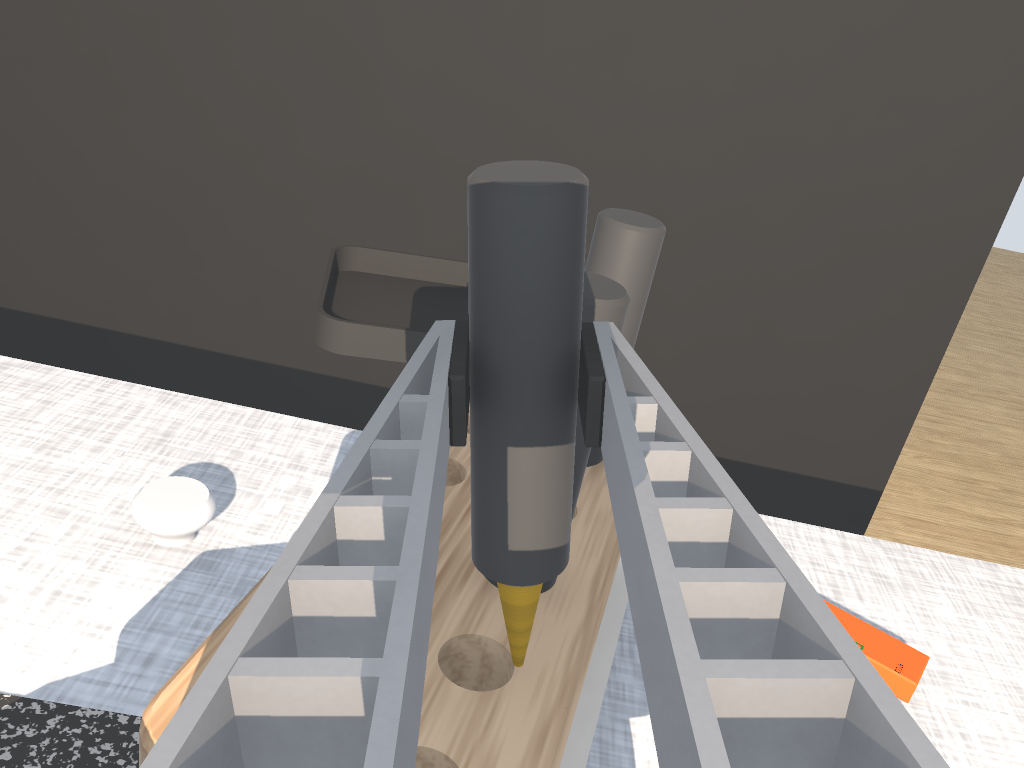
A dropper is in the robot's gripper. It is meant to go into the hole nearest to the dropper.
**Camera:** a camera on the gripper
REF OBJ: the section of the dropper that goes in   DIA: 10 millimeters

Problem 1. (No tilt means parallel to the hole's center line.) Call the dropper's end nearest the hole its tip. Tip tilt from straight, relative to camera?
2° away from the camera.
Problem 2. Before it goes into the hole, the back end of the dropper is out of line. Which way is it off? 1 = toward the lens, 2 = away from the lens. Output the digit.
1
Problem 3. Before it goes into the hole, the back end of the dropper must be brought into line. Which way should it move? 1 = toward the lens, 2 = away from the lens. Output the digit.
2
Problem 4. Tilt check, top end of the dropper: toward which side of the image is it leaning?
Left
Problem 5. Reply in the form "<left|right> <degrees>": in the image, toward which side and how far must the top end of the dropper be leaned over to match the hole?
right 10
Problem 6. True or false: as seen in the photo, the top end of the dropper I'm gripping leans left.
True
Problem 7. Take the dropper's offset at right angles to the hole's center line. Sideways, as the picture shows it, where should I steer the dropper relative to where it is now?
Further left
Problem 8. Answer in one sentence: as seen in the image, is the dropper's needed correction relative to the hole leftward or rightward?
Its needed correction is leftward.
